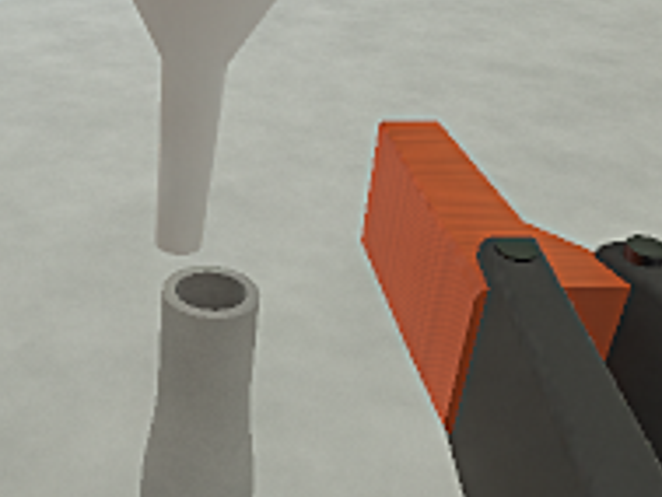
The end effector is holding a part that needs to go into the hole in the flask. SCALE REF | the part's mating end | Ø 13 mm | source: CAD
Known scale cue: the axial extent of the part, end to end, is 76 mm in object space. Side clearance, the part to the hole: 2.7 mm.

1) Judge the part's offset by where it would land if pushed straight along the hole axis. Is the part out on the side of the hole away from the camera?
No
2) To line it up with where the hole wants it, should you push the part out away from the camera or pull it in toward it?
Push out
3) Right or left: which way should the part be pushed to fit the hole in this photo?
It should be pushed to the right.
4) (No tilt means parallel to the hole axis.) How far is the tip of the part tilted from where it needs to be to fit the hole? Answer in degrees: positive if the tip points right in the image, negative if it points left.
-2°
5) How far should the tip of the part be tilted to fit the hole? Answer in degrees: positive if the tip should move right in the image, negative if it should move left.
+2°
